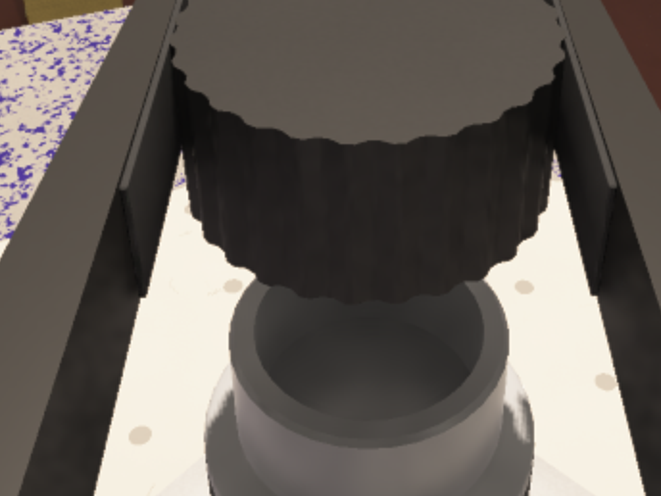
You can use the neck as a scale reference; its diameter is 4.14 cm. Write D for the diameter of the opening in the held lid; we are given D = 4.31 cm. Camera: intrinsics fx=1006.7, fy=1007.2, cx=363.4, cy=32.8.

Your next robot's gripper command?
It's lined up and straight, so slide it straight on.
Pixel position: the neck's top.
(368, 323)
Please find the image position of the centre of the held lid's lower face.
(368, 171)
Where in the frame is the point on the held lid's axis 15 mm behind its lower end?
(367, 76)
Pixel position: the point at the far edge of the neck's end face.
(368, 231)
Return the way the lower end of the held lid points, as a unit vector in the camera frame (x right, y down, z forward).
[0.01, 0.86, 0.51]
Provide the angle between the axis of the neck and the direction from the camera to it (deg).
43
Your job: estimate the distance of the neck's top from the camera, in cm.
15.5 cm
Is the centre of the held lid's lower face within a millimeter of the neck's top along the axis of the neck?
No
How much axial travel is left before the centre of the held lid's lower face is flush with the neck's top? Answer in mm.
29 mm
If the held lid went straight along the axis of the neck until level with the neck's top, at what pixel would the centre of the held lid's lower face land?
(368, 326)
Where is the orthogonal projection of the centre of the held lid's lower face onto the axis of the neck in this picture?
(368, 169)
